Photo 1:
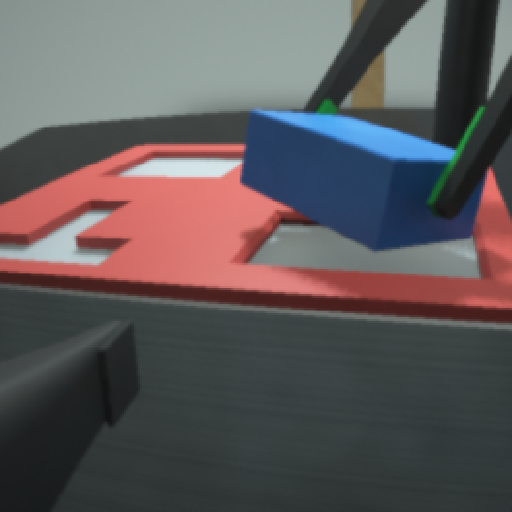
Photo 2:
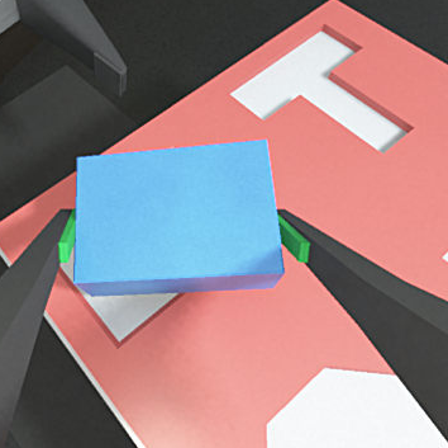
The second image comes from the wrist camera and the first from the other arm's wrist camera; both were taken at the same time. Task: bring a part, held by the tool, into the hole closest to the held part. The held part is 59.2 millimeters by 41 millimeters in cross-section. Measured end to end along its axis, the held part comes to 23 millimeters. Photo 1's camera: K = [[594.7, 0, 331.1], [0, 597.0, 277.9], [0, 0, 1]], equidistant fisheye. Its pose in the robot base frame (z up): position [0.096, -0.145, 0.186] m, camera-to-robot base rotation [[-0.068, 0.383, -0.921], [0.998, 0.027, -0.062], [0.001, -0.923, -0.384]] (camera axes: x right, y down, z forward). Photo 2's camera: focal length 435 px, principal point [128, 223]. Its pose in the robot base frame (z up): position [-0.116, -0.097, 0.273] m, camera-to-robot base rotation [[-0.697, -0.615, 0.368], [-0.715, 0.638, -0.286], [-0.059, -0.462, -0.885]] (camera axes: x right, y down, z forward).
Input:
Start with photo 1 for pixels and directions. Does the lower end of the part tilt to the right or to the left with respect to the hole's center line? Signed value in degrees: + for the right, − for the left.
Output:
-10
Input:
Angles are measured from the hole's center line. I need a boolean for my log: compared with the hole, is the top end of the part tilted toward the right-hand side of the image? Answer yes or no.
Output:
yes
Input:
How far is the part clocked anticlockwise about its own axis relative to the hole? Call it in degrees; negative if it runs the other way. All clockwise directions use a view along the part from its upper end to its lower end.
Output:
-39
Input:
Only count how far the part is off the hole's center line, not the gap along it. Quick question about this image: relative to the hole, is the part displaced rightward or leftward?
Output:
It's displaced leftward.
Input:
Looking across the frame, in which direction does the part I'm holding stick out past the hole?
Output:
To the left.
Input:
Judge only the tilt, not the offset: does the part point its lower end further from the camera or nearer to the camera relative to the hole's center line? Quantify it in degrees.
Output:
1° nearer
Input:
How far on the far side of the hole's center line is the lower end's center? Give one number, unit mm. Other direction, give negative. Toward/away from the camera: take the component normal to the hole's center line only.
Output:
9
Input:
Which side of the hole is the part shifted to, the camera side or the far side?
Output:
The far side, 9 mm.
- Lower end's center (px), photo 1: [352, 210]
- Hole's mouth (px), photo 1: [368, 239]
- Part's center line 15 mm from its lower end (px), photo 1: [361, 161]
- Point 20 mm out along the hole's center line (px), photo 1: [369, 170]
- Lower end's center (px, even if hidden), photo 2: [176, 233]
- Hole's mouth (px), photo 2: [149, 235]
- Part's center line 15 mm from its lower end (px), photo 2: [173, 219]
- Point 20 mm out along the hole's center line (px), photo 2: [148, 207]
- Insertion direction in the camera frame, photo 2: [0.06, 0.46, 0.88]
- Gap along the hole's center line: 6 mm
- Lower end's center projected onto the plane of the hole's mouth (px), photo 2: [175, 241]
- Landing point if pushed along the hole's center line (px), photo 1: [351, 229]
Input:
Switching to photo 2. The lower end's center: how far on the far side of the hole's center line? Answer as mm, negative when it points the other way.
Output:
-2
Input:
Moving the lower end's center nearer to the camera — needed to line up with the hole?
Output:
No
